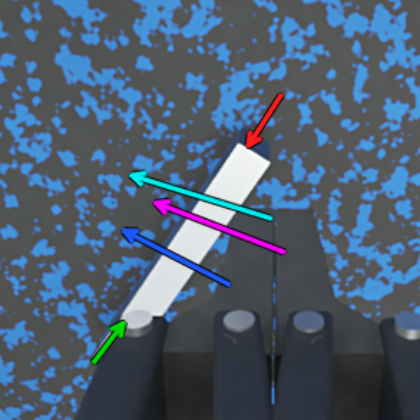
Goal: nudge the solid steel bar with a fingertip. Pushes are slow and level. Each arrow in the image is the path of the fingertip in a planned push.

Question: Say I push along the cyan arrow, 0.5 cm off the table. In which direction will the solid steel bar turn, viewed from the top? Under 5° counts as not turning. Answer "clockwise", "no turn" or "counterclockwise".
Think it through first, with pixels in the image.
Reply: The push goes from (270, 218) to (131, 175).
In the image, it goes mostly left.
The center of mass is at (180, 252). Projected to the push's height, it's at (182, 244).
The push's line passes above the center of mass.
Pushing left, above the center of mass, turns it counterclockwise.
Answer: counterclockwise
